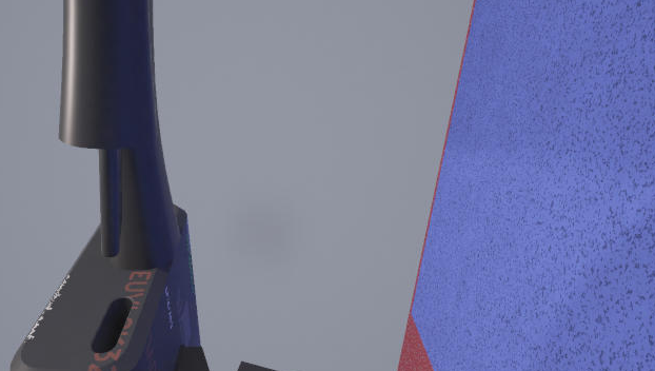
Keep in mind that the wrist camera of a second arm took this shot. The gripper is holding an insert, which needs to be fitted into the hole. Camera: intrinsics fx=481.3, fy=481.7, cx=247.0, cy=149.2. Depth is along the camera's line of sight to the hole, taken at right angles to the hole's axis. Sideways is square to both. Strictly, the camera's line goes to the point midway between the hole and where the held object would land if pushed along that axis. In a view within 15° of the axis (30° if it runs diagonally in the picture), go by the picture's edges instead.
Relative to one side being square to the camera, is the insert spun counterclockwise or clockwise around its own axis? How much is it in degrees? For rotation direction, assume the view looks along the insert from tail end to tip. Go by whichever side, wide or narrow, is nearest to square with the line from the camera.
4° clockwise
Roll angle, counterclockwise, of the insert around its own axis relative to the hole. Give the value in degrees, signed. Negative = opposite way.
14
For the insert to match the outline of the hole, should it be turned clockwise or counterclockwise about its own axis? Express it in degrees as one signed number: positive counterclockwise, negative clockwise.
-14
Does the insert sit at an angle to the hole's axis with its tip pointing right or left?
Left
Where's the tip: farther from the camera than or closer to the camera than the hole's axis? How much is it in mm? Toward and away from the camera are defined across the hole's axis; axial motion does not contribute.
1 mm farther
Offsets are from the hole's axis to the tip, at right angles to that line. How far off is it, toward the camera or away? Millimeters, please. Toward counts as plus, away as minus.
-1 mm
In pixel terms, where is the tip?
(112, 237)
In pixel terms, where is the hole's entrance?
(113, 322)
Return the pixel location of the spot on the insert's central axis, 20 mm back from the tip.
(110, 127)
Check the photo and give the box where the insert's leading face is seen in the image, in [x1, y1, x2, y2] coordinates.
[101, 220, 122, 257]
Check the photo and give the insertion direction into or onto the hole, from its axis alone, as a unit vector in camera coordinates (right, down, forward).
[0.05, 0.93, 0.37]
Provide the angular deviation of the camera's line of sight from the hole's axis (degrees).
51
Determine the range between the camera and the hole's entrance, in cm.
9.5 cm
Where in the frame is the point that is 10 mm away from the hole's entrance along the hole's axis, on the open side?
(104, 276)
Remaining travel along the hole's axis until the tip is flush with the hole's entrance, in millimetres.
16 mm
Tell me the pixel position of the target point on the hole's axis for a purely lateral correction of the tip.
(98, 245)
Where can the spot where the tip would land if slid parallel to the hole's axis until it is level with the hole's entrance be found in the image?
(125, 313)
